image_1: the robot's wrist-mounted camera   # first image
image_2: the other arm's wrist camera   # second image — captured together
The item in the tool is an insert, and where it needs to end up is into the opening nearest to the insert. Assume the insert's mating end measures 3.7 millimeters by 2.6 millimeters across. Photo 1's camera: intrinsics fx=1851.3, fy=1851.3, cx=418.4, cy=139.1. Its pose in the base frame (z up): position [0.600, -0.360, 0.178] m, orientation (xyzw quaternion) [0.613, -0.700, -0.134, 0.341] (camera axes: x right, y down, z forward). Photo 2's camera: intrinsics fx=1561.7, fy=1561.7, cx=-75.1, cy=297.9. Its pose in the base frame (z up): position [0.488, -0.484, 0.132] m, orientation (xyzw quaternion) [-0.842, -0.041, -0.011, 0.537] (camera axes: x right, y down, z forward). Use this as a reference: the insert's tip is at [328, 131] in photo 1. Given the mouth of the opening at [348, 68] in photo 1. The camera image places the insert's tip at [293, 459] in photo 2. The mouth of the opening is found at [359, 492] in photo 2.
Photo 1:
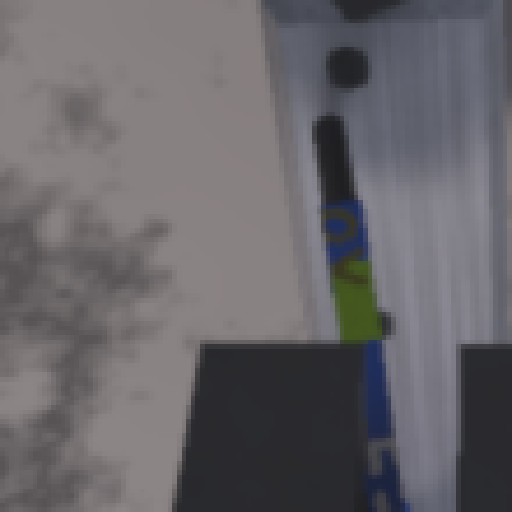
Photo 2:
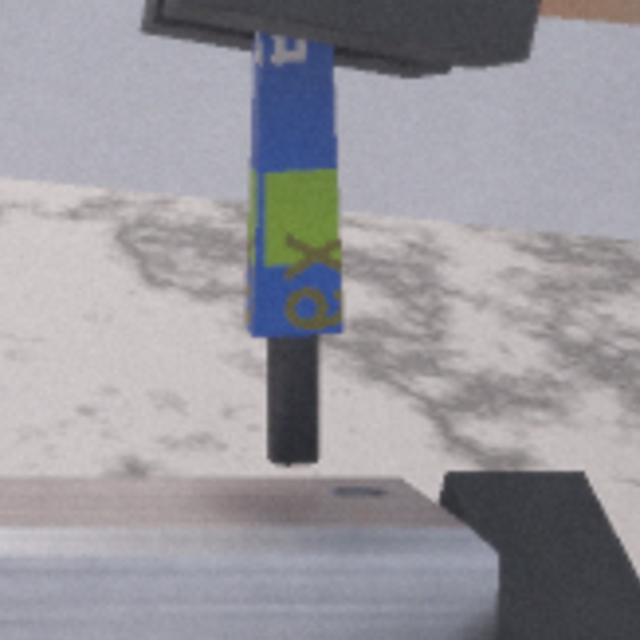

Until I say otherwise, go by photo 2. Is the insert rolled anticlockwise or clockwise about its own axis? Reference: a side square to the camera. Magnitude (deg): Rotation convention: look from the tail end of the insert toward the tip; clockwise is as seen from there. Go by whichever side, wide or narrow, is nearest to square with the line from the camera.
Can't tell exactly from this view: probably between 1.0 degrees anticlockwise and 35.0 degrees anticlockwise. A closer look or another angle would help.

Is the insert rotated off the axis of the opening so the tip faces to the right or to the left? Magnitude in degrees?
Right, 1.2 degrees

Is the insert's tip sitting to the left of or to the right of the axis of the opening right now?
Left

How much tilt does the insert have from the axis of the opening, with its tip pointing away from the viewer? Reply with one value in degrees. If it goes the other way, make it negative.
9.1
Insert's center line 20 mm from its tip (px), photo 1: [362, 349]
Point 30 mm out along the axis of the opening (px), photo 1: [330, 397]
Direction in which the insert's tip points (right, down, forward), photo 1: [-0.14, -0.73, 0.67]
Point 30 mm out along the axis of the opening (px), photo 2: [372, 67]
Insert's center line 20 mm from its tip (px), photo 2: [293, 187]
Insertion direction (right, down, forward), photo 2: [0.00, 0.99, 0.11]
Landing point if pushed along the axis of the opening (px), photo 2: [293, 486]
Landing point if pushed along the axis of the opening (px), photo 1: [330, 112]

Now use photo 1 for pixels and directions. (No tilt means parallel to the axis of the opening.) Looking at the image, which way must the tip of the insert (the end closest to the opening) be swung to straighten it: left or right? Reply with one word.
right

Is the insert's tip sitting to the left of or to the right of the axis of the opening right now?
Left

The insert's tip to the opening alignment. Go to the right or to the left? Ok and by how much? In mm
Right, 1 mm
